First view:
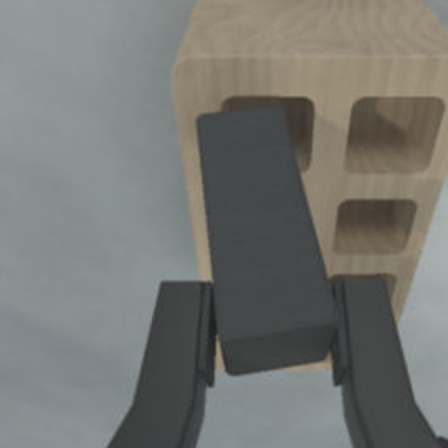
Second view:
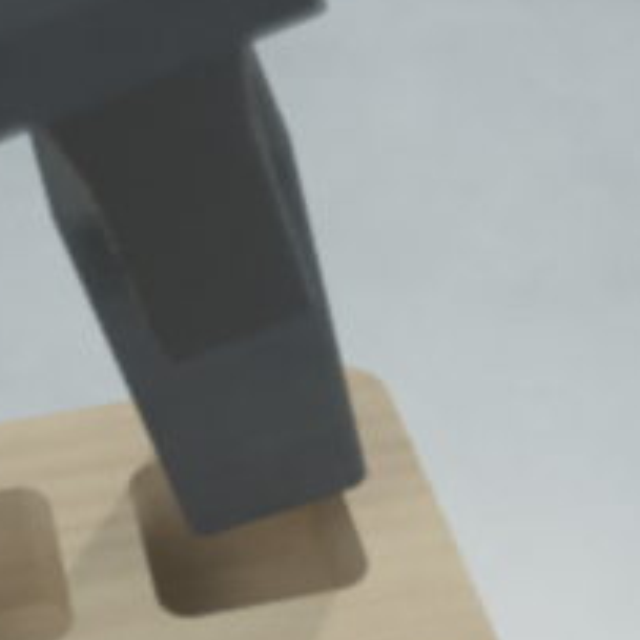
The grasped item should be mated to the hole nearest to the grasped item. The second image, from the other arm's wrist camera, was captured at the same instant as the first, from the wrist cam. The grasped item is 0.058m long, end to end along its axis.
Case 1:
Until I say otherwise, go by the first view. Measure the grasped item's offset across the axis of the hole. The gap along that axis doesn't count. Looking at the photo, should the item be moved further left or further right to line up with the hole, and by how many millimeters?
Further right, 7 mm
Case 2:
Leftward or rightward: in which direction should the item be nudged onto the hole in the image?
Rightward
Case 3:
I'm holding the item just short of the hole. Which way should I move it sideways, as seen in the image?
Right.
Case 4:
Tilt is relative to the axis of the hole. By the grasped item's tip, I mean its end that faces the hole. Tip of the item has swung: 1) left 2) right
1
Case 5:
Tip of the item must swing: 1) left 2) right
2
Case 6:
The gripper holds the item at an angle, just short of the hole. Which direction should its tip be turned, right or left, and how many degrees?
Right, 10 degrees
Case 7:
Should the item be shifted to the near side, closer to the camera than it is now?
No
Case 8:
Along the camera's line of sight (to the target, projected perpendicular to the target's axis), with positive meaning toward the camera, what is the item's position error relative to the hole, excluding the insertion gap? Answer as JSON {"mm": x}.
{"mm": 3}
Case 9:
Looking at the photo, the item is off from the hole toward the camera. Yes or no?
Yes
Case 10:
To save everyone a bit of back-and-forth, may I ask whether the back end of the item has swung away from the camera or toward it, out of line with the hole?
Away
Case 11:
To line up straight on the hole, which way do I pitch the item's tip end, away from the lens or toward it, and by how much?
Away from the lens, 12°
